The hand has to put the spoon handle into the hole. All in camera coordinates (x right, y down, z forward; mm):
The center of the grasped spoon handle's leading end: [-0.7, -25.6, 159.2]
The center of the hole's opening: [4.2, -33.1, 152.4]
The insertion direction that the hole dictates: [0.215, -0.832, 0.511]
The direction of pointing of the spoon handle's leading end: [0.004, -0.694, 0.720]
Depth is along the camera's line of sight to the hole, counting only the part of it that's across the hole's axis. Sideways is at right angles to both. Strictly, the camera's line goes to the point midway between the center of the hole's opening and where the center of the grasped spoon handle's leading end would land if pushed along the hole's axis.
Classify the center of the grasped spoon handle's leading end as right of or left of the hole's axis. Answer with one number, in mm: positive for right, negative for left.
-2.4
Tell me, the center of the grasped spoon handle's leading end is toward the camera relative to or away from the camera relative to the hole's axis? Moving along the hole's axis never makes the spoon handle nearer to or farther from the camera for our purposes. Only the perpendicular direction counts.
away
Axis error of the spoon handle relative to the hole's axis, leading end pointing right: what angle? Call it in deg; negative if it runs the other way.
-9
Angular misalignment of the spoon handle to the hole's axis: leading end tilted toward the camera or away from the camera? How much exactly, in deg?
away, 17°
